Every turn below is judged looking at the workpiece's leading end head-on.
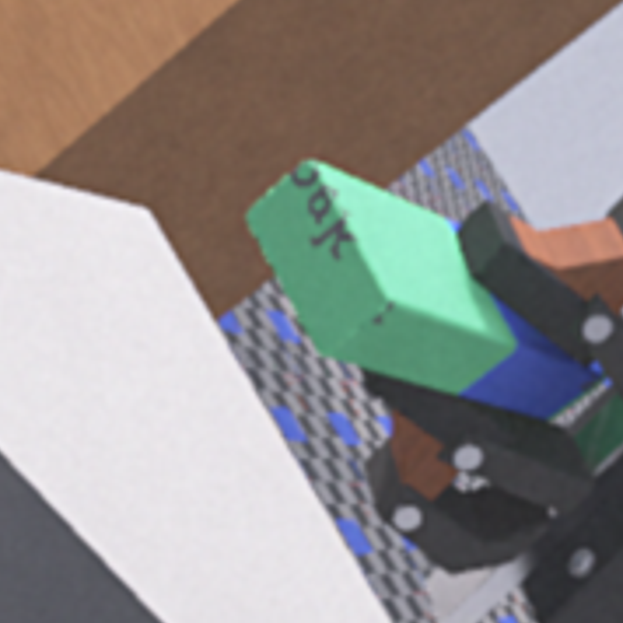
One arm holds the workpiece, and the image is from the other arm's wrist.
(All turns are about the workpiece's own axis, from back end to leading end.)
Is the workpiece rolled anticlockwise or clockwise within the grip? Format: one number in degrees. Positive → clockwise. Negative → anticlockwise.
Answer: 9
